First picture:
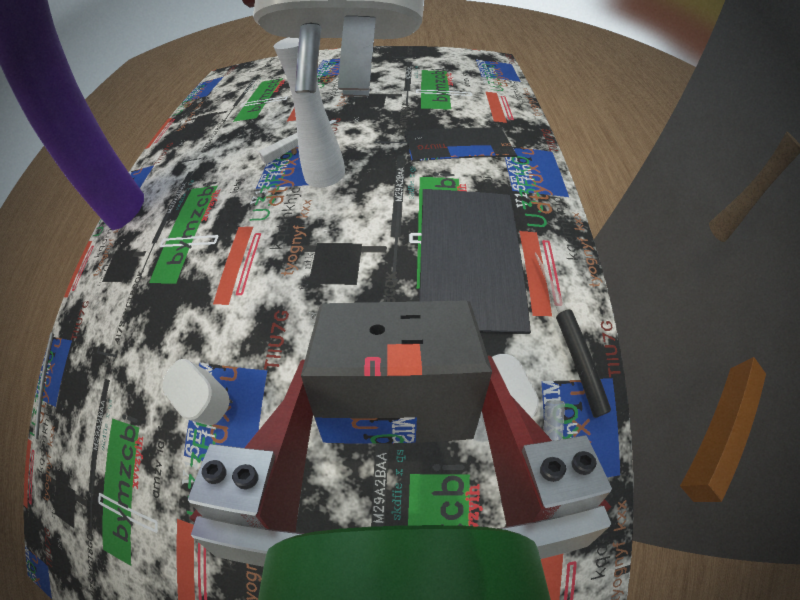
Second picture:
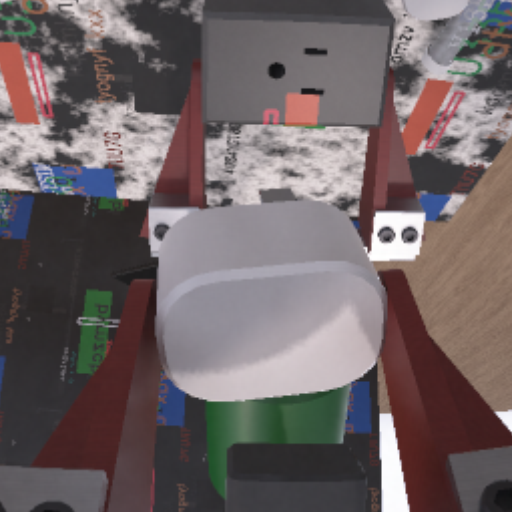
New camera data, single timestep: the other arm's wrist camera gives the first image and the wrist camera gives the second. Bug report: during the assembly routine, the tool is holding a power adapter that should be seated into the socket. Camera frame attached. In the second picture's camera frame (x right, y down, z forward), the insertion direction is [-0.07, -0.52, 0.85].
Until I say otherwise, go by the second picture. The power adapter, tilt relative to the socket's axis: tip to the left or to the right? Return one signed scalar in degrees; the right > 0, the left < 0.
-6
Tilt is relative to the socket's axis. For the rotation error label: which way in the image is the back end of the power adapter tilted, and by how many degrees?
Right, 6°
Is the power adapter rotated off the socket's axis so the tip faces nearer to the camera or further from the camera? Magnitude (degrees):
further, 6°
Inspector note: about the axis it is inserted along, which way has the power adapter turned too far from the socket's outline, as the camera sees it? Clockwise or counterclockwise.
counterclockwise
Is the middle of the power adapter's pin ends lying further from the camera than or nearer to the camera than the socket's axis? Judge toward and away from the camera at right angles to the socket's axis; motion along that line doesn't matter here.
further
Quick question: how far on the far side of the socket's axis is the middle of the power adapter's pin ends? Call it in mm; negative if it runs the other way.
+3
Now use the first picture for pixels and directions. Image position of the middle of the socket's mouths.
[395, 329]
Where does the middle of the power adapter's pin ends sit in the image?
[331, 93]
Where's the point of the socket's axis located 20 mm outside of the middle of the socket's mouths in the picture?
[394, 275]
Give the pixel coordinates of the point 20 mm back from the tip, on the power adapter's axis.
[338, 12]
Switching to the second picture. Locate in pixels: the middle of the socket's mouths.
[296, 71]
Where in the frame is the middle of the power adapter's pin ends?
[250, 221]
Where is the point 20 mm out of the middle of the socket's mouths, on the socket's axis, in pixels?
[301, 99]
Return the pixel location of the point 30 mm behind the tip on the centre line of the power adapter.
[268, 305]
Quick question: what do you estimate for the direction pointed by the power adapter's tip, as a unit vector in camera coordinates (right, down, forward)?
[-0.16, -0.42, 0.89]
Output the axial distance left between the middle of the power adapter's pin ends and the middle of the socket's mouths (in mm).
71 mm
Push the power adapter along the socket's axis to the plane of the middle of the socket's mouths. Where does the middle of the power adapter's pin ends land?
[250, 86]
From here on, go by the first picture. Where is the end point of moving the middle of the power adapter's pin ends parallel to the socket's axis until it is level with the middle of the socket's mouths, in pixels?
[352, 340]
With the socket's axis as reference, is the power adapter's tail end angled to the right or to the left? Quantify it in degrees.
right, 5°
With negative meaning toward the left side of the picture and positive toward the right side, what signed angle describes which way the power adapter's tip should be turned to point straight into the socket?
+5°
